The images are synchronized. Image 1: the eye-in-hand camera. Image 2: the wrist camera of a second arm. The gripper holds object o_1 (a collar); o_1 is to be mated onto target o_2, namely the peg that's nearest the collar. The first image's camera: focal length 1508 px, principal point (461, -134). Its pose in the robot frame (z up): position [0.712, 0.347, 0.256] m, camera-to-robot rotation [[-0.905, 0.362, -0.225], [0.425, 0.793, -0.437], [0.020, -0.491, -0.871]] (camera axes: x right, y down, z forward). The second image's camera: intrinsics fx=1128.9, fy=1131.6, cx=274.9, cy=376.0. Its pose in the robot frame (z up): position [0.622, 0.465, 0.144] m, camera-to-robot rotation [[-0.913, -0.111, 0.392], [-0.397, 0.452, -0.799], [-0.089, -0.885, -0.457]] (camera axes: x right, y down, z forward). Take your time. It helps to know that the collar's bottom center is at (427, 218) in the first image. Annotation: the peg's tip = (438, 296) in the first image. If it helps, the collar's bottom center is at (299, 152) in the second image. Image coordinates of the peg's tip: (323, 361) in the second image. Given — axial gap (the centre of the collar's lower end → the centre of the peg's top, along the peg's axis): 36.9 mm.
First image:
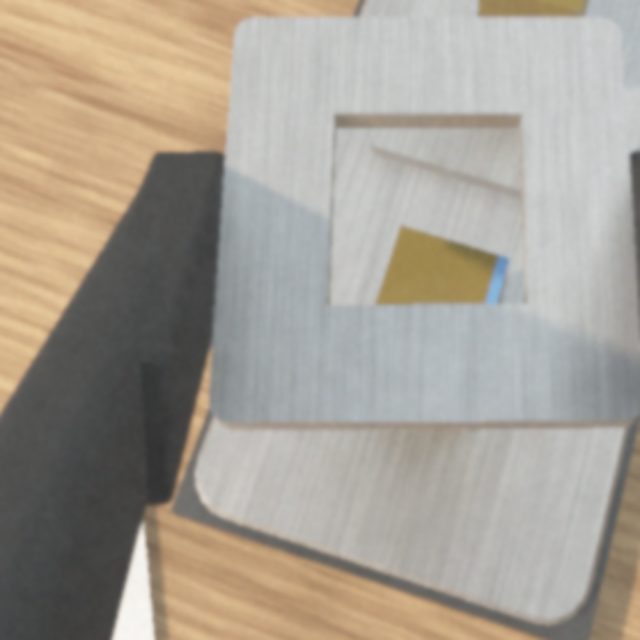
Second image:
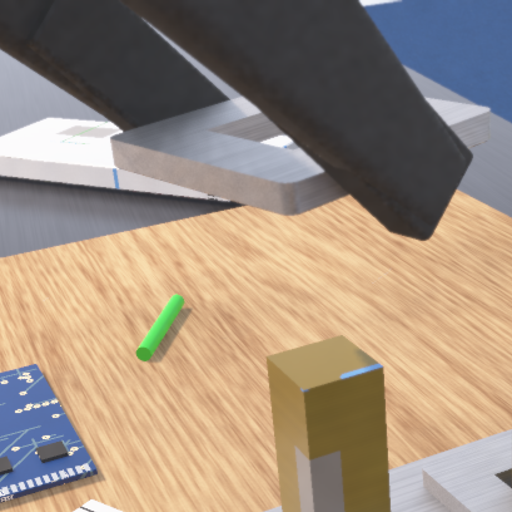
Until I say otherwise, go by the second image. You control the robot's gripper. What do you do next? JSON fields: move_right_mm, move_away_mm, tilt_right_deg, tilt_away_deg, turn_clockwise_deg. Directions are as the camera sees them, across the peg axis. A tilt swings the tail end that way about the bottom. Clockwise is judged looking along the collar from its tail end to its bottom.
{"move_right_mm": 1.3, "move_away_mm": -0.7, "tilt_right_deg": 0, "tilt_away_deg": 0, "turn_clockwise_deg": 17}
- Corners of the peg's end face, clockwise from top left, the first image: (400, 224), (510, 258), (477, 371), (364, 335)
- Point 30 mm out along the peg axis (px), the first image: (440, 232)
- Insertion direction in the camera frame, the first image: [-0.02, 0.49, 0.87]
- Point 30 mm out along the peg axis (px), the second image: (310, 195)
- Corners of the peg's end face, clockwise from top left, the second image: (266, 356), (342, 334), (383, 366), (303, 390)
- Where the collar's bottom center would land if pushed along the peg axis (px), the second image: (316, 360)
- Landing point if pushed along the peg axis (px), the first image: (427, 300)

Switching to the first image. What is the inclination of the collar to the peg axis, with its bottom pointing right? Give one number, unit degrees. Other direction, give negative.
0.0
